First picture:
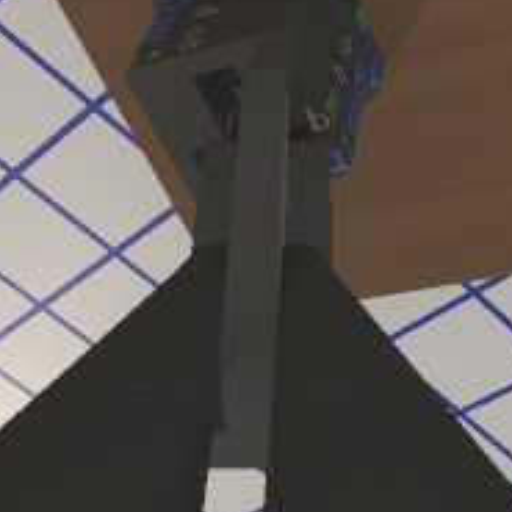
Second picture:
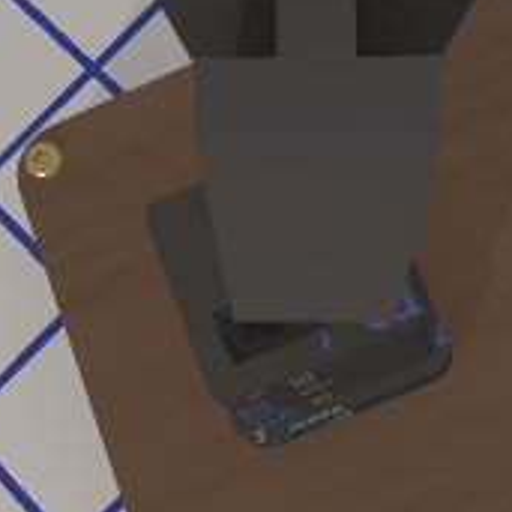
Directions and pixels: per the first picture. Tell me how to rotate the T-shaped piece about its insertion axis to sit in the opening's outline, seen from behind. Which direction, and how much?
Counterclockwise, 21 degrees
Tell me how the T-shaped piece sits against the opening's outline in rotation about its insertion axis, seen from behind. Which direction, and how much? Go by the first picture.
Clockwise, 21 degrees
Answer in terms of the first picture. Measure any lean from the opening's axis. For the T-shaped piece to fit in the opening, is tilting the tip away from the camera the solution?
No
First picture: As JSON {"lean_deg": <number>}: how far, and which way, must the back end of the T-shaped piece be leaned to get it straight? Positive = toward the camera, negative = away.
{"lean_deg": -5}
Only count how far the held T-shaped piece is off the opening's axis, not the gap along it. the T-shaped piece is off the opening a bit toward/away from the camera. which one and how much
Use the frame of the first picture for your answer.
toward, 3 mm
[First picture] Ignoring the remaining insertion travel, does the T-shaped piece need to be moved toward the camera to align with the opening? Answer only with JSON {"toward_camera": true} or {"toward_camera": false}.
{"toward_camera": false}
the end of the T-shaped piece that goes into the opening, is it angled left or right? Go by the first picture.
left
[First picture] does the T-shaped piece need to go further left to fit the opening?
yes
